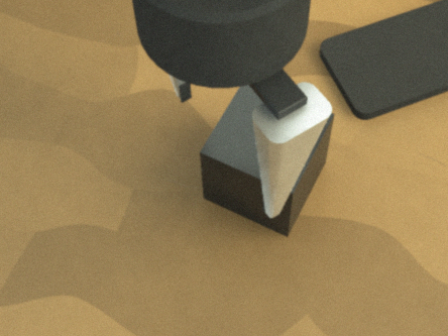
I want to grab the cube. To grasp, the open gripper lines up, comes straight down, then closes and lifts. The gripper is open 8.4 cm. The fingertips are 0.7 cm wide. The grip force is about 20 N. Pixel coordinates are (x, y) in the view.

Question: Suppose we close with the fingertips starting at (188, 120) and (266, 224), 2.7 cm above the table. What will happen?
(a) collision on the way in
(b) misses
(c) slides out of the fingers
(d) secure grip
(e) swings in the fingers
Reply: c
